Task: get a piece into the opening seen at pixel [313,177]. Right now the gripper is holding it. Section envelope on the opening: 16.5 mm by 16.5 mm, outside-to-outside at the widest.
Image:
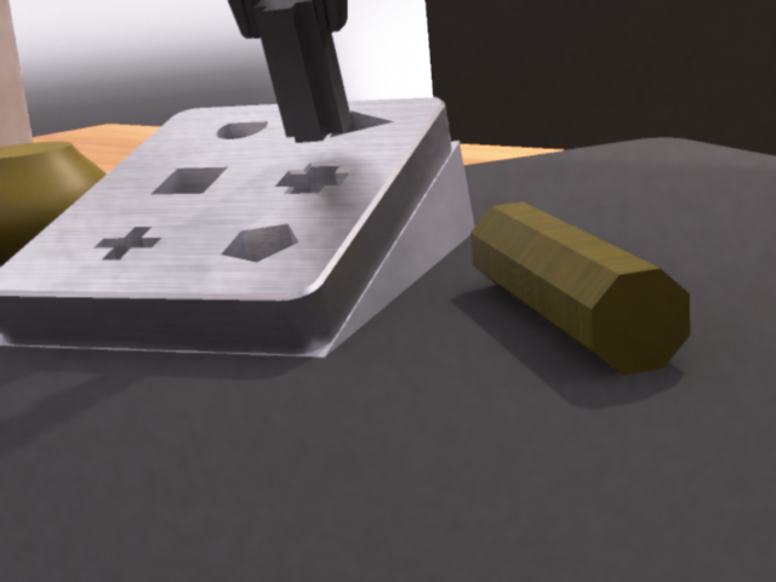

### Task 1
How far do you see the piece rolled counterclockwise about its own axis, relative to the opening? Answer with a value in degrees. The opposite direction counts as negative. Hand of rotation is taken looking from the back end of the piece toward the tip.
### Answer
2

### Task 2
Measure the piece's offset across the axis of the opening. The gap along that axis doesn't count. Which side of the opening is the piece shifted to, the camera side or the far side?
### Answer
The far side, 15.1 mm.

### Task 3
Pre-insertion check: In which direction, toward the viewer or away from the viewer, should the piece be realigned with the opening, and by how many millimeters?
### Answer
Toward the viewer, 15.1 mm

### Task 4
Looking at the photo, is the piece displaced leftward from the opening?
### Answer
No

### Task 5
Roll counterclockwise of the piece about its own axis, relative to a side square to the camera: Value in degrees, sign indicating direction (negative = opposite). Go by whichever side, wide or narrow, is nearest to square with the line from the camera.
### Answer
-24

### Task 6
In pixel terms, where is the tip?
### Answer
[319, 129]

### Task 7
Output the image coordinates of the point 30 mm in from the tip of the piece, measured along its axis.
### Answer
[292, 18]

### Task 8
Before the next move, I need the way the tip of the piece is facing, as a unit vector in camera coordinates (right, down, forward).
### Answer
[0.20, 0.85, 0.48]

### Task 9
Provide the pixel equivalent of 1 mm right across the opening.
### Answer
3.9

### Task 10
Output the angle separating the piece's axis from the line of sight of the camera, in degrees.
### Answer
70°

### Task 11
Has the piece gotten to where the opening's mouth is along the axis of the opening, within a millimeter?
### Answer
No

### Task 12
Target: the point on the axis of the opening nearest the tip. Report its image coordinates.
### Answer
[308, 154]

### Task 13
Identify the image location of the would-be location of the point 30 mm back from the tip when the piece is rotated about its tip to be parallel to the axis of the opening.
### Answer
[294, 18]

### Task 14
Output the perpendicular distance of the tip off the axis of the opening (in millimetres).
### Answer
15.6 mm
